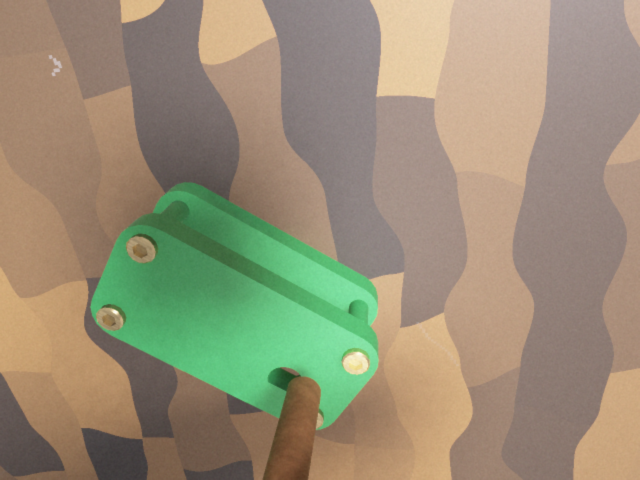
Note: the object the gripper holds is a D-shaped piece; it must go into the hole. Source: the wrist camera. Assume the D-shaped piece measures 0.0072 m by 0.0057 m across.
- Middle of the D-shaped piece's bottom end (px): [303, 391]
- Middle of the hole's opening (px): [285, 381]
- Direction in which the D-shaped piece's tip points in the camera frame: [0.09, -0.27, 0.96]

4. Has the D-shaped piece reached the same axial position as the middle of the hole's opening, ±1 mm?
No
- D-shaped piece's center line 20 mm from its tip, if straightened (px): [288, 475]
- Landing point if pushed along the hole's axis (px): [309, 363]

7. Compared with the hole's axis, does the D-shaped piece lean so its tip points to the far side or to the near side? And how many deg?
Far side, 10°

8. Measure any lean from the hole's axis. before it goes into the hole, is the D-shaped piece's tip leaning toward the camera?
no

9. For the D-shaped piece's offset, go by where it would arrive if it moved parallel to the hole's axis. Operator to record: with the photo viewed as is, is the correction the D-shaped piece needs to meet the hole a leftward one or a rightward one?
Leftward

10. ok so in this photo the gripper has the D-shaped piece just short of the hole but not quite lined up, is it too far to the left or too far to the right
too far to the right

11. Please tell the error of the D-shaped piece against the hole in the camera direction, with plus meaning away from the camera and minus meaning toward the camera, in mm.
-7 mm

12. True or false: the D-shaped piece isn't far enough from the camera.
True

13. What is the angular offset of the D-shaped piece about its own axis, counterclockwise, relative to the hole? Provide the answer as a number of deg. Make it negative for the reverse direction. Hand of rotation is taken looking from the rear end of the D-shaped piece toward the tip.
-35
